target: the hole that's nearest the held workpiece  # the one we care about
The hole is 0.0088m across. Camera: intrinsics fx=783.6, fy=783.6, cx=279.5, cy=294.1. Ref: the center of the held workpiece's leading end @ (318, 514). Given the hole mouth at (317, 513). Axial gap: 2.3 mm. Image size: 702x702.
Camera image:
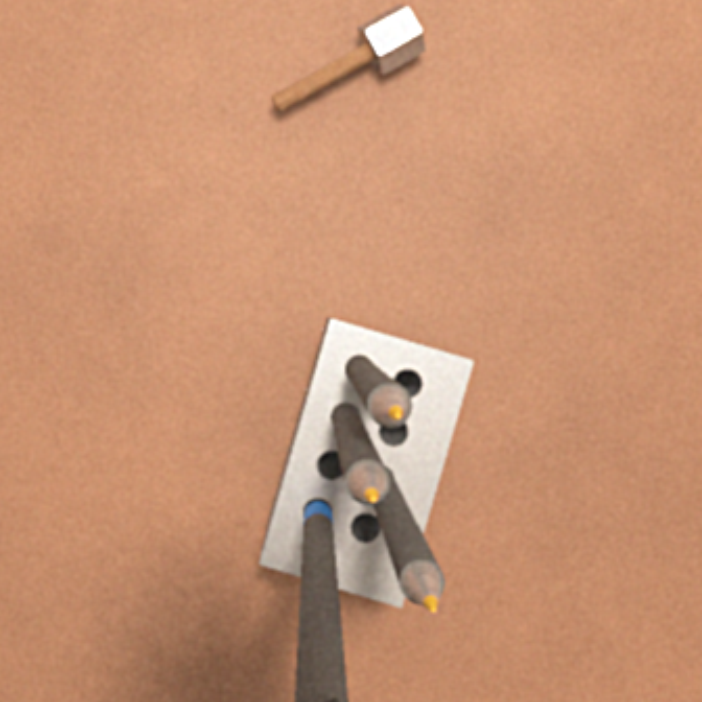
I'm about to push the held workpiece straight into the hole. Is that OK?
Yes. It's lined up and straight, so slide it straight in.
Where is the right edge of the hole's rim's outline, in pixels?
(332, 513)
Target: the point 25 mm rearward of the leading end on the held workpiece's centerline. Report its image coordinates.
(318, 541)
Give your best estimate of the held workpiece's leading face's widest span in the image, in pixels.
22
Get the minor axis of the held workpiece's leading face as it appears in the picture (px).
21
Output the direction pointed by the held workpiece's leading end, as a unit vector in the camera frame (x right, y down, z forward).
[0.04, 0.01, 1.00]
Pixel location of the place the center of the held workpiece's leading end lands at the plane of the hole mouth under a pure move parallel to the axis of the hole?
(317, 512)
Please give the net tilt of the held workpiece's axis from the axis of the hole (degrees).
0
